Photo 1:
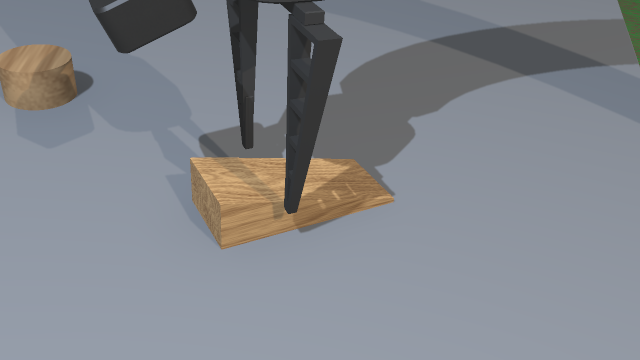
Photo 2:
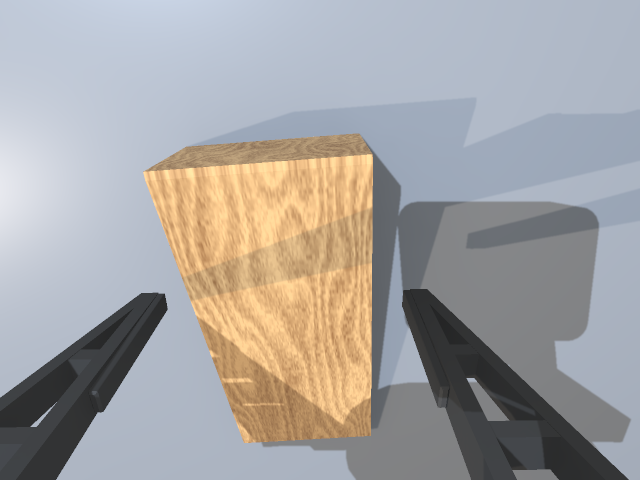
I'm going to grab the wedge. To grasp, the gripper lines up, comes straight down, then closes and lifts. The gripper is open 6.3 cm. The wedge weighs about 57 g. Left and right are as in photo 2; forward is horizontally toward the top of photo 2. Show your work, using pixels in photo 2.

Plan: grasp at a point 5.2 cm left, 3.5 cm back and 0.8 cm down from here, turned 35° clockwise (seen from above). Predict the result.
Open fingertips: (31, 335) and (215, 422)
Their height above the table: 1.5 cm
Way in: clear.
Between the pads: nothing. They close 1.9 cm to the side of it.
Answer: The fingers miss it, and close on air.
